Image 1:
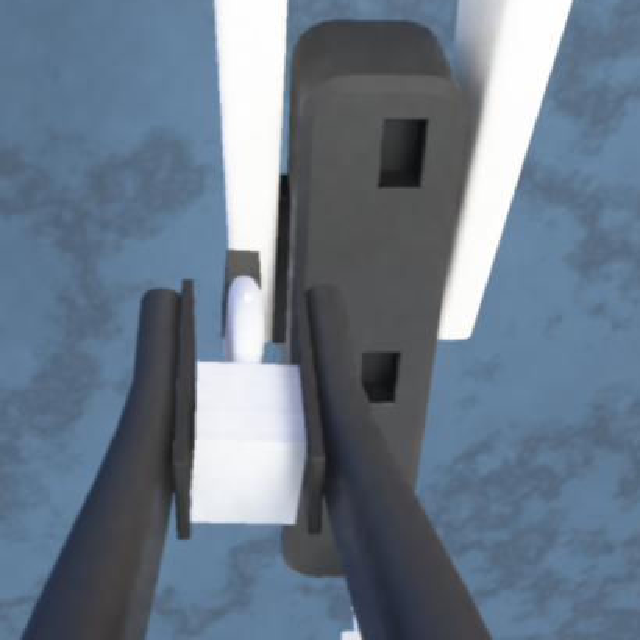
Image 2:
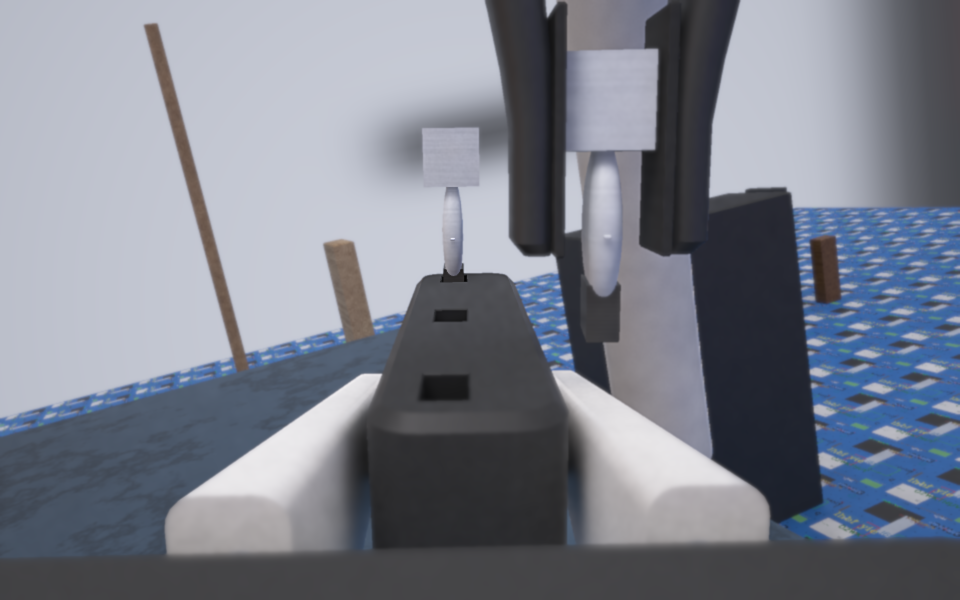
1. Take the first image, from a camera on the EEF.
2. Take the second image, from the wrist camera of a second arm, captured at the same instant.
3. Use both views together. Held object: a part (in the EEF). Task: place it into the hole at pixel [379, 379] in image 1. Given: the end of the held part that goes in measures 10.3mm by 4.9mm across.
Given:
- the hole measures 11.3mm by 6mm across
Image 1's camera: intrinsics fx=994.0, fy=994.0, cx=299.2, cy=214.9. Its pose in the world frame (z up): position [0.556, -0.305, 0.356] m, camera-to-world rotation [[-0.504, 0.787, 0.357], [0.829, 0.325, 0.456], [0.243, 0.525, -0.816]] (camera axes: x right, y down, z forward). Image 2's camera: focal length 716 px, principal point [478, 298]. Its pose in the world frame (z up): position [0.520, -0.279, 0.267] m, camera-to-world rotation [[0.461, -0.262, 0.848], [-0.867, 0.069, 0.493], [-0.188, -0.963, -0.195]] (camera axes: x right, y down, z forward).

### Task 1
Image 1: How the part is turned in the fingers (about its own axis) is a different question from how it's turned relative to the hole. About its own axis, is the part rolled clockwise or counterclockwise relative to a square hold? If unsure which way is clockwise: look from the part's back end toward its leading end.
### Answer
clockwise
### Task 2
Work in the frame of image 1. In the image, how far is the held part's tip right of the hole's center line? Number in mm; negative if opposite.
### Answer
-19.8
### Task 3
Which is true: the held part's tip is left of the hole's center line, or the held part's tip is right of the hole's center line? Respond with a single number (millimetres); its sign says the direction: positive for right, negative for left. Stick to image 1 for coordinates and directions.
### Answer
-19.8
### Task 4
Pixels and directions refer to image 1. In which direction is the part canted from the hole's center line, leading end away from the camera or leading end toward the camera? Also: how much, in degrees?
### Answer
0.0 deg
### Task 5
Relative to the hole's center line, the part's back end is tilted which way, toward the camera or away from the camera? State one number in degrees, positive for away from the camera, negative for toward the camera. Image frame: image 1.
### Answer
0.0
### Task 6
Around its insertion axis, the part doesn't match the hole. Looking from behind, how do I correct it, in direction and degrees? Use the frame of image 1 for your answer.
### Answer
Counter-clockwise by 4.5°
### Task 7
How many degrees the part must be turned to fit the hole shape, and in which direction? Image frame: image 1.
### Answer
4.5° counterclockwise
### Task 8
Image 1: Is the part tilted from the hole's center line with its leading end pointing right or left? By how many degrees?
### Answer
0.0 deg
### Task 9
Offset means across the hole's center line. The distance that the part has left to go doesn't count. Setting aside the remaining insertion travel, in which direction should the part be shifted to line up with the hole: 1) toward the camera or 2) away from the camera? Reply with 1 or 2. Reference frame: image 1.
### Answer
2
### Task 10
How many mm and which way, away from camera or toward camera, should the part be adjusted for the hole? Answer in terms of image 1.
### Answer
25.6 mm away from the camera.
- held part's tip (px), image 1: [240, 276]
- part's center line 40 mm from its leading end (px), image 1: [246, 477]
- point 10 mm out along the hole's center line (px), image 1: [387, 422]
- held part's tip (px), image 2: [598, 334]
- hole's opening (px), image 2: [450, 314]
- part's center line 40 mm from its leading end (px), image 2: [603, 64]
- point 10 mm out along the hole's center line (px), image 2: [449, 261]
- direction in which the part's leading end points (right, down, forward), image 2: [0.01, 0.98, 0.19]
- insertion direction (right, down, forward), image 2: [0.01, 0.98, 0.19]
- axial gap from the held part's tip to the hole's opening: 1.3 mm
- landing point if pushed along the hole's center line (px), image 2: [598, 342]
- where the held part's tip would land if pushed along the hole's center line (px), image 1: [240, 270]
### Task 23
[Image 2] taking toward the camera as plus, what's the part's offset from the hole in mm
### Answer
+20.8 mm
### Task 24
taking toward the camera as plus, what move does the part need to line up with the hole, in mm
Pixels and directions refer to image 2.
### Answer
-20.8 mm
